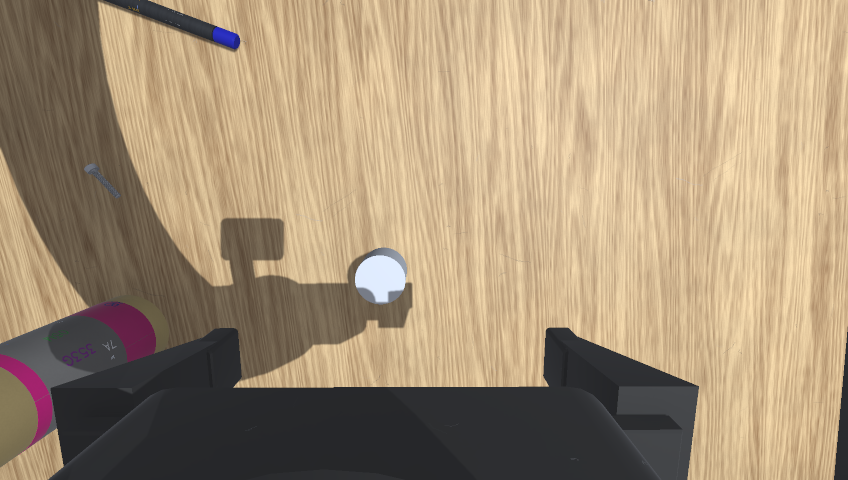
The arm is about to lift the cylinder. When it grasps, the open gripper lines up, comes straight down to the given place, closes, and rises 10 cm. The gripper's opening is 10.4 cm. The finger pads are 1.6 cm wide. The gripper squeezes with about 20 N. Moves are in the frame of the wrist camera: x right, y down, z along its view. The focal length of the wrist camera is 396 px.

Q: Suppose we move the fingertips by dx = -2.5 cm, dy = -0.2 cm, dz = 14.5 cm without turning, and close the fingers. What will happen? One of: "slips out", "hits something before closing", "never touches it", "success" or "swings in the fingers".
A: success

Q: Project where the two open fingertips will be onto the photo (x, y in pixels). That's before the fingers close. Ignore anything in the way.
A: [299, 292] and [446, 292]

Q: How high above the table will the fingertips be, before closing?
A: 1.5 cm

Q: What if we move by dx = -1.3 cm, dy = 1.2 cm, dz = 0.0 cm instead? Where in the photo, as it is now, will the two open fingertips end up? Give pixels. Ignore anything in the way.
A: [202, 388] and [506, 387]

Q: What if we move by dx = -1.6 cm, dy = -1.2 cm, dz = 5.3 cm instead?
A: [257, 296] and [476, 296]
